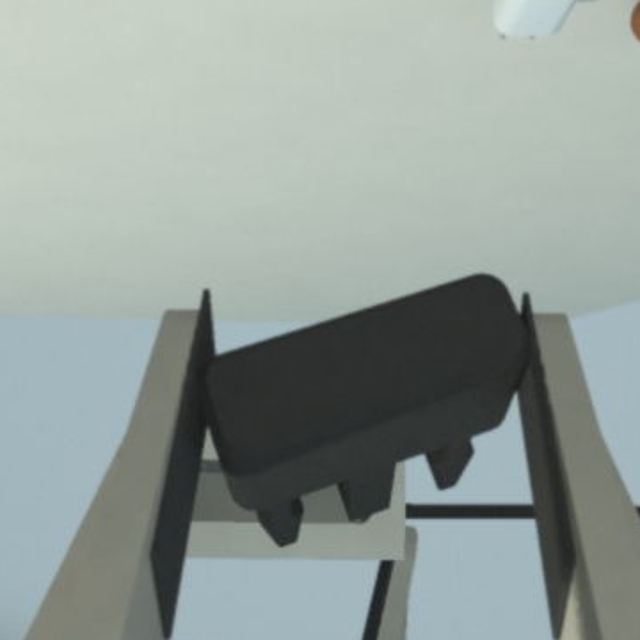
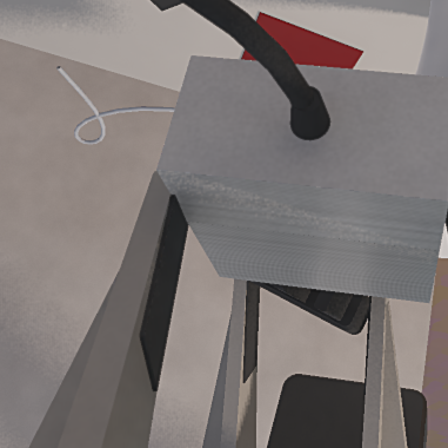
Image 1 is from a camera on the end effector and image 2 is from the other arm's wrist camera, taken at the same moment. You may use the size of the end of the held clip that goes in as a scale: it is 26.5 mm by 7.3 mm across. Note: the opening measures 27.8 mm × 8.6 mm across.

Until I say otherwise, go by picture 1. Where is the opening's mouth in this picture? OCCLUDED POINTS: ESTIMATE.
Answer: (274, 491)
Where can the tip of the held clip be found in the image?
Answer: (360, 488)
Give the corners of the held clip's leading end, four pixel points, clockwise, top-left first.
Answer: (261, 492), (437, 432), (457, 485), (278, 548)
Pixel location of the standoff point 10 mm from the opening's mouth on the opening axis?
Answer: (273, 486)
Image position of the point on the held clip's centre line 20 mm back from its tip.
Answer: (362, 440)
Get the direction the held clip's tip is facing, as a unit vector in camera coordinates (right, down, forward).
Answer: [-0.04, 0.49, 0.87]
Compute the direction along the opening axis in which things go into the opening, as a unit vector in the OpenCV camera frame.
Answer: [-0.09, 0.30, 0.95]
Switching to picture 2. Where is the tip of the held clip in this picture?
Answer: (281, 268)
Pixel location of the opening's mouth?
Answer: (330, 241)
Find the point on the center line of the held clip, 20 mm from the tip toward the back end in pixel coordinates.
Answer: (298, 280)
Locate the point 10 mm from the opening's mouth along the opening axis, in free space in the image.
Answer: (333, 260)
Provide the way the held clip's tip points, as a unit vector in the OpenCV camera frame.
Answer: [-0.13, -0.36, -0.92]
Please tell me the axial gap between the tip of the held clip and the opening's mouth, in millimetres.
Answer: 17.4
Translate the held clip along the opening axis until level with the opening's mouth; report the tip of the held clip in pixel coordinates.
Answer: (270, 237)
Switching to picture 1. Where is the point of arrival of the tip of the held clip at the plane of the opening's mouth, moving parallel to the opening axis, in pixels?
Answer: (352, 496)
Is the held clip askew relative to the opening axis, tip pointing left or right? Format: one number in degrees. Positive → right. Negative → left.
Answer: +3
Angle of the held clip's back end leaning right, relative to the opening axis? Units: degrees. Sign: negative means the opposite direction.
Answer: -3
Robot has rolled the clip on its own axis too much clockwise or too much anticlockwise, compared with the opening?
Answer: anticlockwise
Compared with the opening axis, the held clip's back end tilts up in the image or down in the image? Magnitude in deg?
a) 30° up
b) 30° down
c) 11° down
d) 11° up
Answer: d
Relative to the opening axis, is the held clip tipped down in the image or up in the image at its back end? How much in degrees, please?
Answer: 11° up
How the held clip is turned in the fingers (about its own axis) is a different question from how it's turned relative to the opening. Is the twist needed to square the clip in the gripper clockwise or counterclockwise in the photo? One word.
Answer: clockwise
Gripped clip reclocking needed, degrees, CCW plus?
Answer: -20°
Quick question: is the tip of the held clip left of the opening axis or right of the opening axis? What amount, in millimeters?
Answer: 11.1 mm right
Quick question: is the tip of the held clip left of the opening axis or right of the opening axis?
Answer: Right
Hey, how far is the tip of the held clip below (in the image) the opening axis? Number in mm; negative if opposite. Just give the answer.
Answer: +0.7
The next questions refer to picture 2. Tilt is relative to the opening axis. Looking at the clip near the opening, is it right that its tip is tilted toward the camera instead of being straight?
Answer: Yes
